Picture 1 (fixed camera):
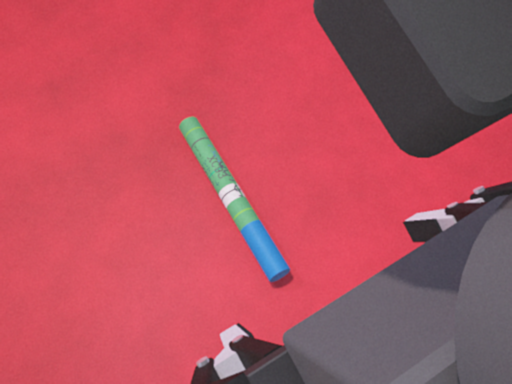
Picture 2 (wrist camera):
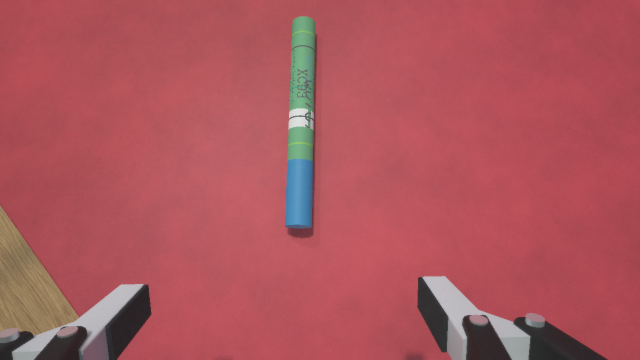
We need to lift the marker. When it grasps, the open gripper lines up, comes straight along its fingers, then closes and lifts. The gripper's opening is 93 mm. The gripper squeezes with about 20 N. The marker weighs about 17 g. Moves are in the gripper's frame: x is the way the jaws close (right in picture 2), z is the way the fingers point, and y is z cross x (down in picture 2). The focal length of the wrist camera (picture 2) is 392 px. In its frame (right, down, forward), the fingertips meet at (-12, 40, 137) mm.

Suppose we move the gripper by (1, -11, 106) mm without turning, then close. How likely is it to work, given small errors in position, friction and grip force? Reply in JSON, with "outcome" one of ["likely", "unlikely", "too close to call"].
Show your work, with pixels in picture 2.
Open fingertips: (221, 198) and (373, 194)
Their height above the table: 8 mm
Way in: clear.
The fingers overlap it by 12 mm from their tips.
Width at the pads: 15 mm
Once gripped, the pads press on it head-on.
Weight: about 17 g
Center of mass: (301, 118)
The pads can hold that.
Answer: {"outcome": "likely"}

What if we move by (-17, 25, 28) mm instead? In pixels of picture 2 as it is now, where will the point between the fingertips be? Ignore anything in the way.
(250, 319)

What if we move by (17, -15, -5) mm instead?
(333, 260)

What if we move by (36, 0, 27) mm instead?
(375, 263)

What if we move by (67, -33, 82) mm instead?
(415, 165)
